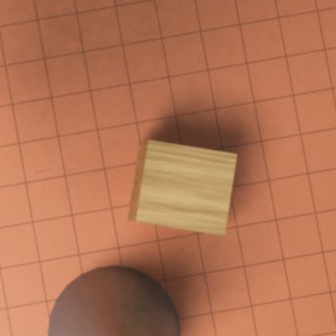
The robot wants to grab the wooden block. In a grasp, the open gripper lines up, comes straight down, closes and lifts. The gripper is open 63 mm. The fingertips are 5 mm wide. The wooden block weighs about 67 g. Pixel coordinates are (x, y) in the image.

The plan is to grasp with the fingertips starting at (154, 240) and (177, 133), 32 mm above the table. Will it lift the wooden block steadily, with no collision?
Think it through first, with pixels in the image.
Way in: clear.
The fingers overlap it by 18 mm from their tips.
Width at the pads: 45 mm
Once gripped, the pads press on it head-on.
Weight: about 67 g
Center of mass: (179, 189), 9 mm horizontally from the middle of where it's gripped
The pads can hold that.
Answer: Yes
